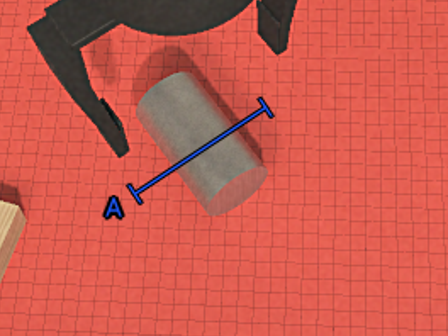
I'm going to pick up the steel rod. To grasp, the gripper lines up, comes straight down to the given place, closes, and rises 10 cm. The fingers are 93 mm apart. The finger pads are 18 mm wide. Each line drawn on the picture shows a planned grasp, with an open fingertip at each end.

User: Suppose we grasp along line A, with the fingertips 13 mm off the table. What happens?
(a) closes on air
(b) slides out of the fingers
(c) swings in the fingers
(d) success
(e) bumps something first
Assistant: d
